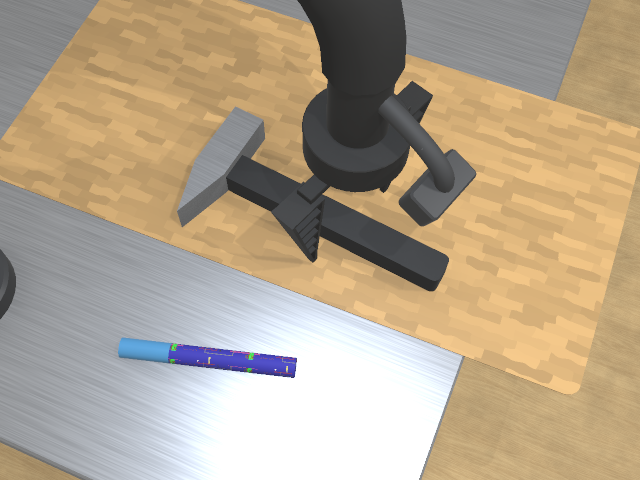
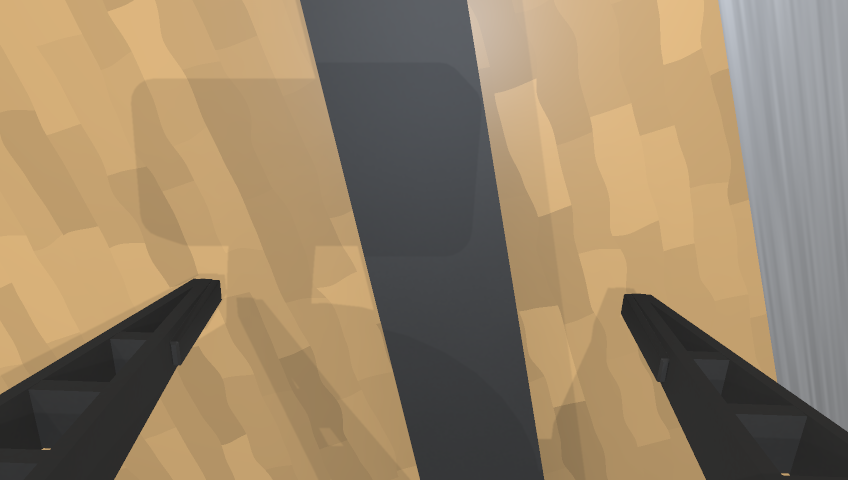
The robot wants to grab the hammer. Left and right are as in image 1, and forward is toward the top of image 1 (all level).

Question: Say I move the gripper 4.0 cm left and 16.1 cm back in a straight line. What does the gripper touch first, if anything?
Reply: The hammer
